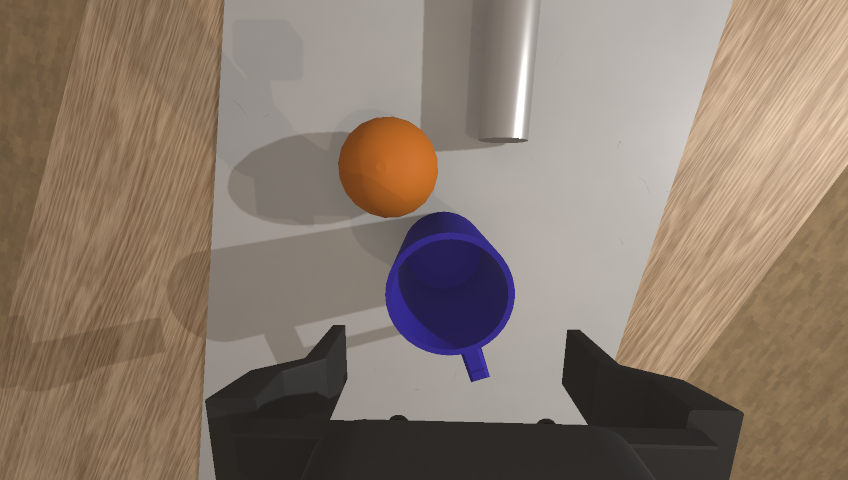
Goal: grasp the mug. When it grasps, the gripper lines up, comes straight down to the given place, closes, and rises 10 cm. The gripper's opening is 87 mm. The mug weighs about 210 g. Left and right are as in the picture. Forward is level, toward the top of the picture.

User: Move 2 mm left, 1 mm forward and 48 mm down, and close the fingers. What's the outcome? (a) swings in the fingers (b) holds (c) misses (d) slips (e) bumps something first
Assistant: b
